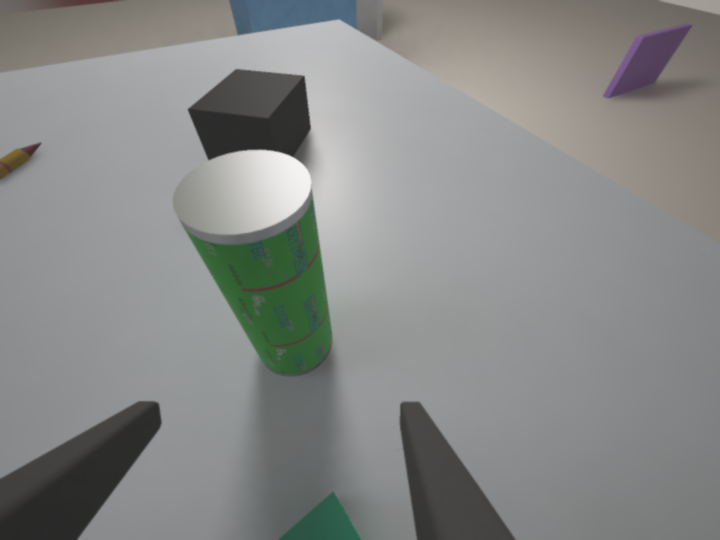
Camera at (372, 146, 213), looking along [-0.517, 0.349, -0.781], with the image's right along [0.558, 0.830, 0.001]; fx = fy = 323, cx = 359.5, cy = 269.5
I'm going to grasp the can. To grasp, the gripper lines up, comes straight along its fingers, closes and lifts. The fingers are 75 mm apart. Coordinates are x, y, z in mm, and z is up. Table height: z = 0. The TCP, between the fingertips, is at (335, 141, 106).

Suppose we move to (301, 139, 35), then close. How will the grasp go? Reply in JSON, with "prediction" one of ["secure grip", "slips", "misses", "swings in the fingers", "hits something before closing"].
{"prediction": "misses"}

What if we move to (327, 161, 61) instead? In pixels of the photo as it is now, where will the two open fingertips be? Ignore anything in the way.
(248, 399) and (412, 399)

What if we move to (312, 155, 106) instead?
(184, 334) and (388, 335)

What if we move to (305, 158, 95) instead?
(198, 331) and (382, 331)

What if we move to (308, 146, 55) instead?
(209, 387) and (363, 387)

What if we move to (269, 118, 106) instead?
(59, 301) and (249, 301)

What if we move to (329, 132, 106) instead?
(124, 413) and (363, 413)

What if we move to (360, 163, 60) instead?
(285, 465) and (468, 465)

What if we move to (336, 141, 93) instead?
(179, 426) and (397, 426)
